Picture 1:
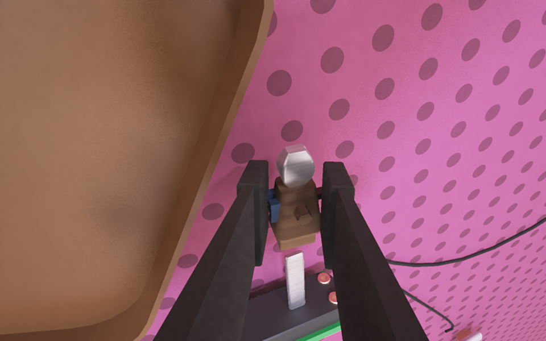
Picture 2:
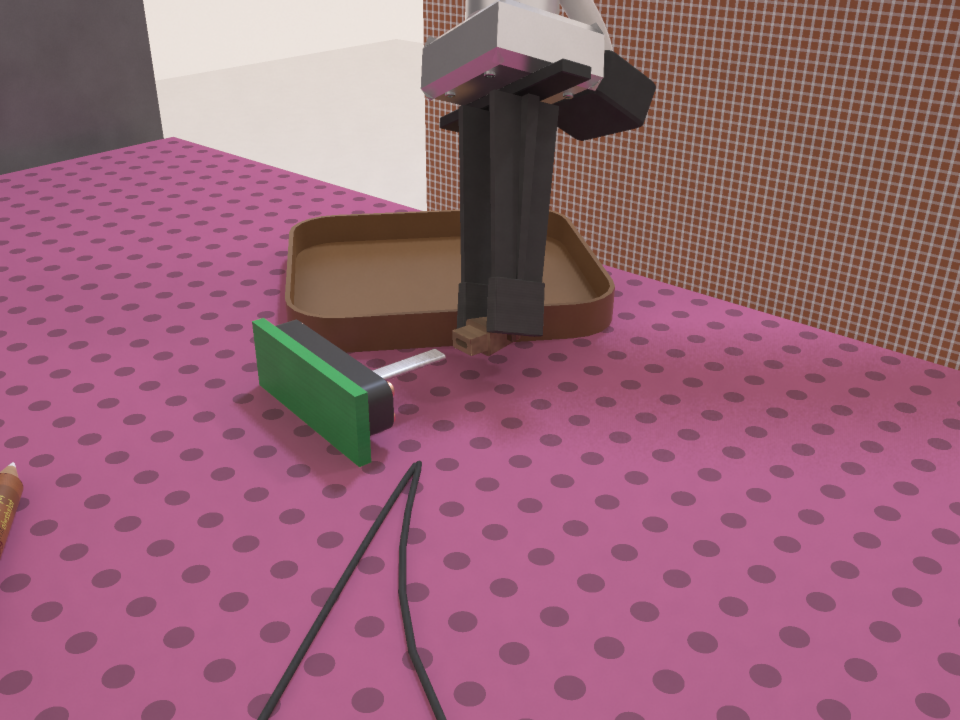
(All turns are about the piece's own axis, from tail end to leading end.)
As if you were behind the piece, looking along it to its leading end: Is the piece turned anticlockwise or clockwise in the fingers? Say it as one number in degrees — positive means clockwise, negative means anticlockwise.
-20
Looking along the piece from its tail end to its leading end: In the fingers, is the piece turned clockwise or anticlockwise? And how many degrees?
20 degrees anticlockwise
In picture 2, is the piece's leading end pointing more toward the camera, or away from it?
toward
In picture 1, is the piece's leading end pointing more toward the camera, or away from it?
away
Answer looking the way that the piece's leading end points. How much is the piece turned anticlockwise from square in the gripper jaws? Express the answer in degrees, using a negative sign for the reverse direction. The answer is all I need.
20
